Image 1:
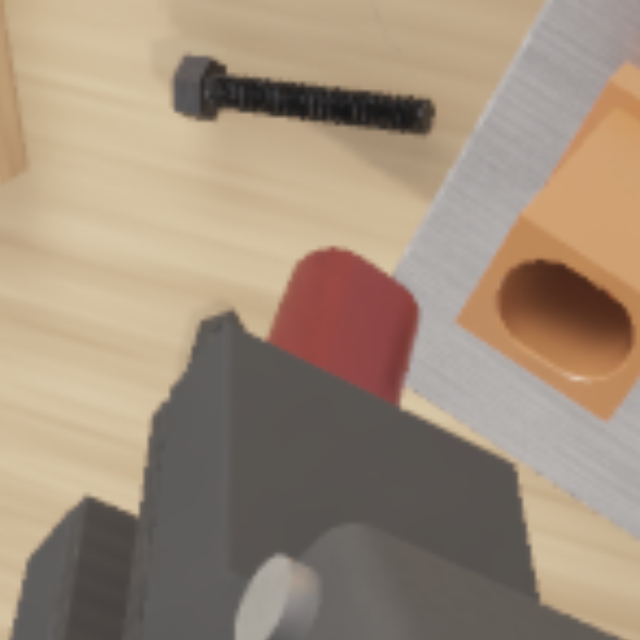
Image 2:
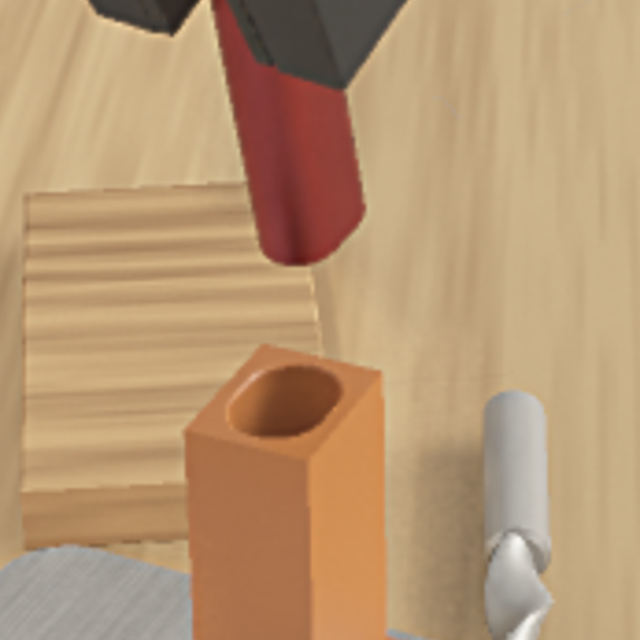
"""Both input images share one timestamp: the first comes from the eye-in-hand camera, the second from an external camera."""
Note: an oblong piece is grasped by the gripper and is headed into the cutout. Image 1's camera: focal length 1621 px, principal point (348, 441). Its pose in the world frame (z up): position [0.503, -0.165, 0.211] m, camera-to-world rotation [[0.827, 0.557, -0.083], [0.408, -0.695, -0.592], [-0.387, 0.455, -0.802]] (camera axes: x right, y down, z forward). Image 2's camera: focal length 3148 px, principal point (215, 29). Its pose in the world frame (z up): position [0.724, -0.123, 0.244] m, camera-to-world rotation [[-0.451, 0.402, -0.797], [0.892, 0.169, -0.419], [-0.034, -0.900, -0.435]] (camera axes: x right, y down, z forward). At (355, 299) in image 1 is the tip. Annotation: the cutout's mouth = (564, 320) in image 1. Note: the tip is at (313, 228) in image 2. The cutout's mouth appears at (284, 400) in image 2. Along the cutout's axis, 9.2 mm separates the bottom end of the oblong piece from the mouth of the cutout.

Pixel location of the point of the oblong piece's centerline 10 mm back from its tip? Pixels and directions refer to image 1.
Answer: (336, 362)
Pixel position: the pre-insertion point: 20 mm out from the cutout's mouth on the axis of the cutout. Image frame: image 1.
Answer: (492, 421)
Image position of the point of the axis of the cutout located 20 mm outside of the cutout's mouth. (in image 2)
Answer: (279, 213)
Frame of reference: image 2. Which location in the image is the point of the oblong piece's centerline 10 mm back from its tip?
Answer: (298, 152)
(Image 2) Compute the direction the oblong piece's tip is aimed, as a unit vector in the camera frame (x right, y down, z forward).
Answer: [0.16, 0.77, 0.62]
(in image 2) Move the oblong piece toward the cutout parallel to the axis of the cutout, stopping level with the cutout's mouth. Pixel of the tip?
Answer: (315, 310)
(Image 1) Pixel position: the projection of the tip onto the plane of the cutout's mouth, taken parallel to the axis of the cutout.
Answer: (394, 260)
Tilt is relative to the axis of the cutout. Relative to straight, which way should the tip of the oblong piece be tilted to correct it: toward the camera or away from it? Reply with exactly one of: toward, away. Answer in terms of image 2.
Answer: toward
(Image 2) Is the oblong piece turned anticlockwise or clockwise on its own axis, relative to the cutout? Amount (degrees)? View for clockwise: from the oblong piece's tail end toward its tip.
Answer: 11° clockwise
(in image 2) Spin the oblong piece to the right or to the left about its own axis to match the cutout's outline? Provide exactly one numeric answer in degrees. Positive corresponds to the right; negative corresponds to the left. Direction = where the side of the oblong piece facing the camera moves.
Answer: 11
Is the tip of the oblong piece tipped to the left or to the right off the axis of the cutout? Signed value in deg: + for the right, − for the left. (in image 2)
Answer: 7
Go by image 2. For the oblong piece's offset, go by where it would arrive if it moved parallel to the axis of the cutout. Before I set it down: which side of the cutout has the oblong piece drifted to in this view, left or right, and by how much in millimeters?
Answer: Right, 3 millimeters
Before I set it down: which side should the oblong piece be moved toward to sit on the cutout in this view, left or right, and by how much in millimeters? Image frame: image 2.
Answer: Left, 3 millimeters
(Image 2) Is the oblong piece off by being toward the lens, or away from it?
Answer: Away from the lens, 16 mm.
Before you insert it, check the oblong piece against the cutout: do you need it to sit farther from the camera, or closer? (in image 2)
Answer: Closer
